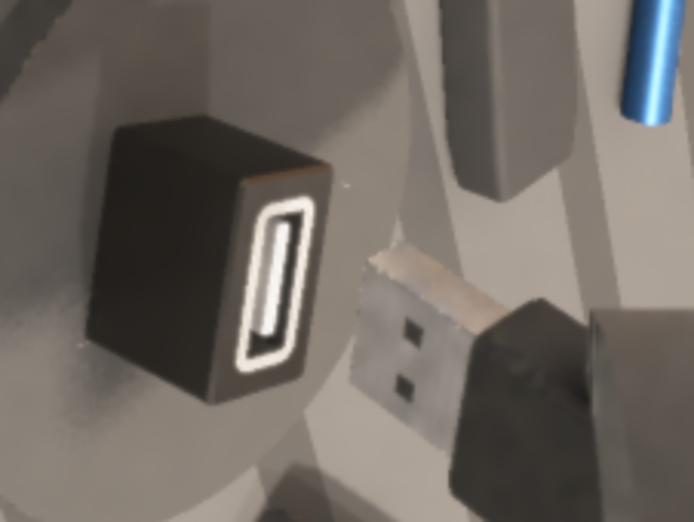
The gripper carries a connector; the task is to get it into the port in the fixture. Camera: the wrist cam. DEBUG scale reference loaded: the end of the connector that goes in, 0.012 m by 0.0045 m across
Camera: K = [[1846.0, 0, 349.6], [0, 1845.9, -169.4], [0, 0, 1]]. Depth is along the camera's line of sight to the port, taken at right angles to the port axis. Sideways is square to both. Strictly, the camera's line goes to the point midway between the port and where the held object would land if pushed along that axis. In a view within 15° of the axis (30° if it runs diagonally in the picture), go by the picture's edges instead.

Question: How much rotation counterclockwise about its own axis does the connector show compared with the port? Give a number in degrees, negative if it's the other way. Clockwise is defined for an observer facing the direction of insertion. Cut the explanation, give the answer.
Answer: +15
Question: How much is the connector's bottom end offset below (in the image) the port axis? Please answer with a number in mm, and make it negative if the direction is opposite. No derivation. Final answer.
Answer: -1.4
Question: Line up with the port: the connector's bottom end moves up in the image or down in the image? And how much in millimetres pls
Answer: down, 1.4 mm
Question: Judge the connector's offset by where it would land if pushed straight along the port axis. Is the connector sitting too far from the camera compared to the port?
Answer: No
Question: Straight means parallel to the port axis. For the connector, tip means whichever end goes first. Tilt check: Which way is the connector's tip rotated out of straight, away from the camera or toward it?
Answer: The tip is rotated 5° toward the camera.
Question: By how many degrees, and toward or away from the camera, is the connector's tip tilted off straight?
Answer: 5 degrees, toward the camera.
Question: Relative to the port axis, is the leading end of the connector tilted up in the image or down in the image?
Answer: up
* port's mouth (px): [275, 284]
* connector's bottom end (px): [374, 309]
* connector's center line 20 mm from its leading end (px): [576, 453]
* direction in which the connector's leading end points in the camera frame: [-0.72, -0.36, 0.60]
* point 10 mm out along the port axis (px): [365, 325]
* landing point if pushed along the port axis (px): [261, 258]
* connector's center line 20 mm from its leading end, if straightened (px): [587, 406]
